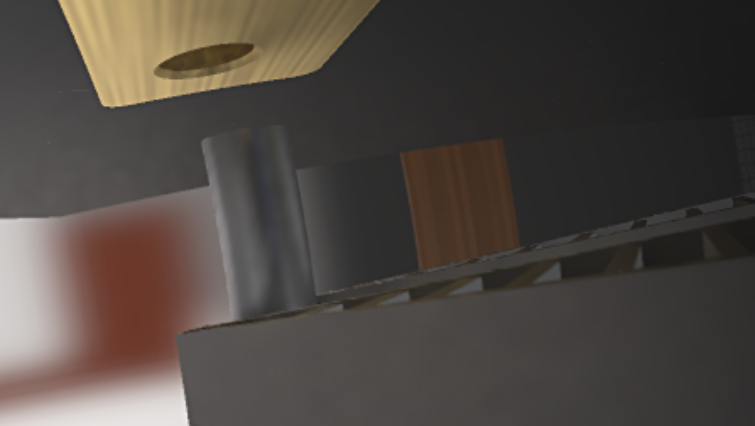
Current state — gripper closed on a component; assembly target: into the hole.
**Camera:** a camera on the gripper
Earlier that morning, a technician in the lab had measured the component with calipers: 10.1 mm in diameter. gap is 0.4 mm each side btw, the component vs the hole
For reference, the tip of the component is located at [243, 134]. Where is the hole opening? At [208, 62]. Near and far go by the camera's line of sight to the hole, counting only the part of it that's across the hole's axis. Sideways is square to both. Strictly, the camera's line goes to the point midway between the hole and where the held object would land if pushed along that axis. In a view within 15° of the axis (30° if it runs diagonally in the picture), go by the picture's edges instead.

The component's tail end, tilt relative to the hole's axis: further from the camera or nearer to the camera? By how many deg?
1° further
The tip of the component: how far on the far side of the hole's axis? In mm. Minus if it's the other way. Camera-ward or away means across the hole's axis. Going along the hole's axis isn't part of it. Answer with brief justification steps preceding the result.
Tip at [243, 134], hole at [208, 62]
Gap along the axis ≈ 8.2 mm
Pushed straight in, it lands at [226, 64]
Its miss has a component of 6.2 px further from the camera
Scale that way ≈ 2.24 px/mm
Offset = 6.2 / 2.24 = 2.8 mm
Final answer: 2.8
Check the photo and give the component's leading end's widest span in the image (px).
87
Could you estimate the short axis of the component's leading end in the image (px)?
11
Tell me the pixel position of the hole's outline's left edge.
[161, 72]
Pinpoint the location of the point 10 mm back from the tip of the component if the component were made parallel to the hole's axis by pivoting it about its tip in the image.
[262, 222]
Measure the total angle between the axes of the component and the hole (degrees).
1
